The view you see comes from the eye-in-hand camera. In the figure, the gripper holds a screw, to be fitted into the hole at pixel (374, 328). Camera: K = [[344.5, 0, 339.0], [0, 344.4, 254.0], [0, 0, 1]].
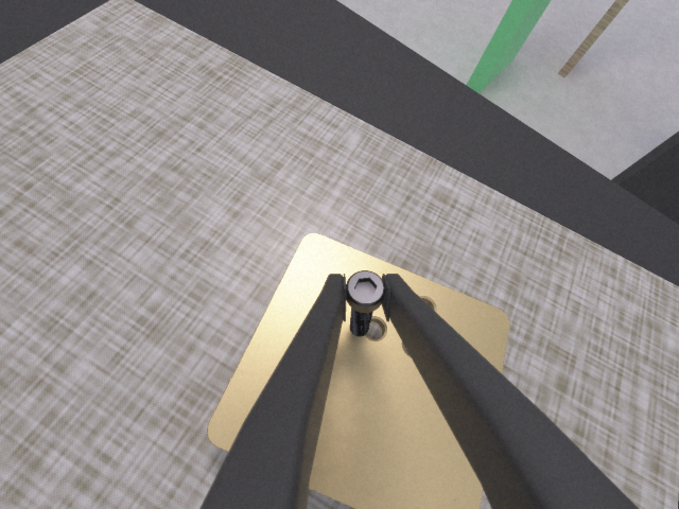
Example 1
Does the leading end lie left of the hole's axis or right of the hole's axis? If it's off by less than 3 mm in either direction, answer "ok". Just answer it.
Left
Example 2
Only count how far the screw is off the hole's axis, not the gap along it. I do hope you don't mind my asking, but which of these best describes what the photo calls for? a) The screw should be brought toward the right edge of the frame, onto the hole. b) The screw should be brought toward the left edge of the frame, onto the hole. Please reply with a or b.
a
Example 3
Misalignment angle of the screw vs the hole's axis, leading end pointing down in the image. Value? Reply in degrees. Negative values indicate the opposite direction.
5
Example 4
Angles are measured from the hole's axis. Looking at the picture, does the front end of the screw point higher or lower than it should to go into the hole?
lower
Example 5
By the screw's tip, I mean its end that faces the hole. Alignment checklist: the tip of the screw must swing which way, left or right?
left
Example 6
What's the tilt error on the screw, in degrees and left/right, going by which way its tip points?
8° right
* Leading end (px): (359, 327)
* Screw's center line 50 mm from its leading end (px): (365, 287)
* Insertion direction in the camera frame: [-0.13, 0.42, 0.90]
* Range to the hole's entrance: 18.4 cm
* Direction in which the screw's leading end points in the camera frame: [0.00, 0.50, 0.87]
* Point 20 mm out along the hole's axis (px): (384, 319)
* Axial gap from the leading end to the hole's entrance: 1.7 mm
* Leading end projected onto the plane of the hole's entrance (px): (358, 328)
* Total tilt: 9°
